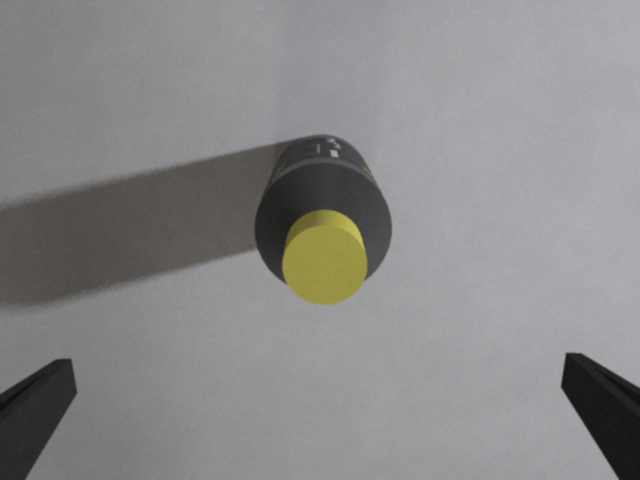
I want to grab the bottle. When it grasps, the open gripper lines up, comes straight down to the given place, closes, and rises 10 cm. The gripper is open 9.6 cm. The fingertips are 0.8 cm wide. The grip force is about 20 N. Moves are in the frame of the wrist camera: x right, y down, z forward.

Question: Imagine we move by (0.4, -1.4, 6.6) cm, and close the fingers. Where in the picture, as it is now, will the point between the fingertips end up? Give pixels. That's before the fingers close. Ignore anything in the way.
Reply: (331, 278)

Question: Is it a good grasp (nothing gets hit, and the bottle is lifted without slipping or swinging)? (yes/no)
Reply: no

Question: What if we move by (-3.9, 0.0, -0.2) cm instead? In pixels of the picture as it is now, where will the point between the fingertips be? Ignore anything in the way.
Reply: (118, 375)

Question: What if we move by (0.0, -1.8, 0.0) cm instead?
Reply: (319, 280)

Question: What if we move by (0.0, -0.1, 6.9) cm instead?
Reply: (319, 318)

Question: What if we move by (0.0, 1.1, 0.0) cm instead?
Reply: (319, 427)
